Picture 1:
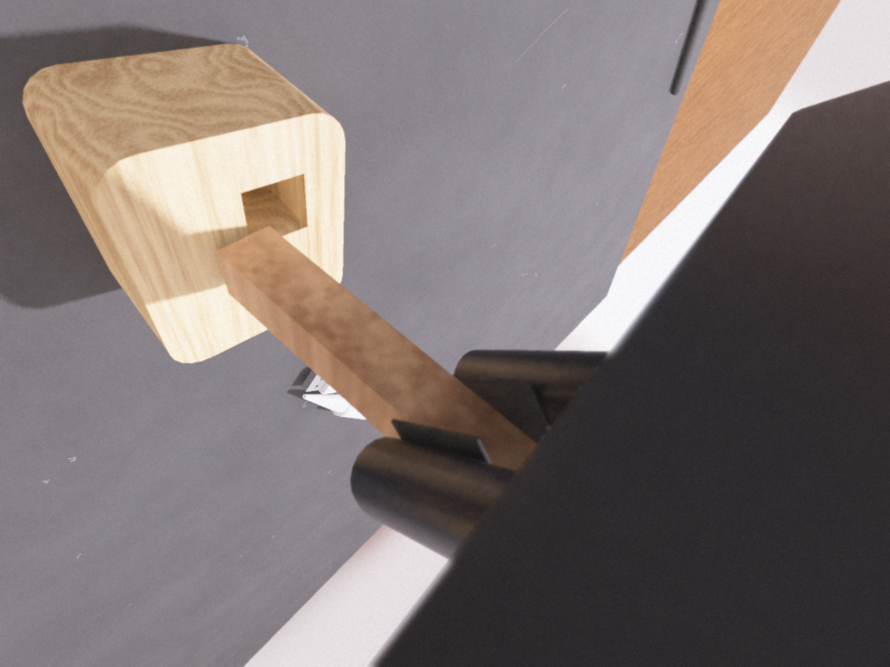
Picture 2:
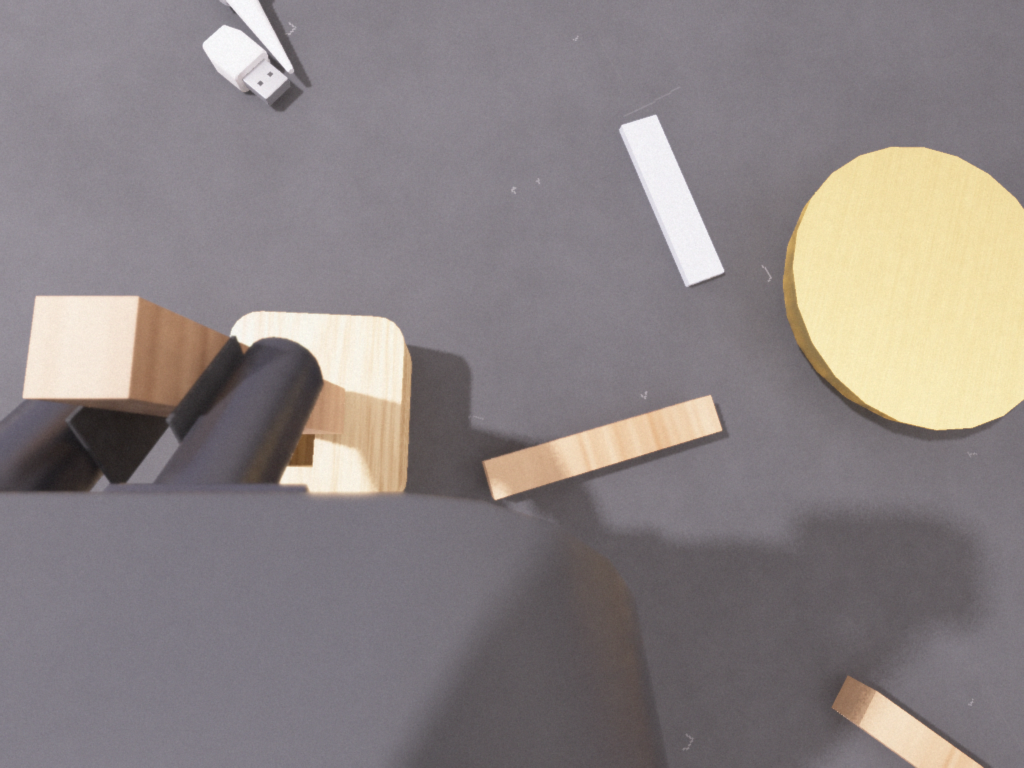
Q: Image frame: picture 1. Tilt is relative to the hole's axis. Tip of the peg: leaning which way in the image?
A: Left

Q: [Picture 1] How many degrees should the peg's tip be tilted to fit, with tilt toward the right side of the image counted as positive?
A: 6°

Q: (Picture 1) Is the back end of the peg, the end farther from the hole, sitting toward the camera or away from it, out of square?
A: Away from it

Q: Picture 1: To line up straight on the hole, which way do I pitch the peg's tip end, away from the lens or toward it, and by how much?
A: Away from the lens, 3°

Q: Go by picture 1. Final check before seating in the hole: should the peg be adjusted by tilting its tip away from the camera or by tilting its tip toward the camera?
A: It should be adjusted by tilting its tip 3° away from the camera.

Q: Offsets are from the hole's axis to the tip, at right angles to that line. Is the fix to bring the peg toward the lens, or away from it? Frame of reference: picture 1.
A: Toward the lens, 3.8 mm.

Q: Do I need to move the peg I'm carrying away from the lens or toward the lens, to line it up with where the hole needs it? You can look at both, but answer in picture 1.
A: I need to move it toward the lens.

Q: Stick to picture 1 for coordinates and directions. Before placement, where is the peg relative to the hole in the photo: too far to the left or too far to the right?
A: It's too far to the left.
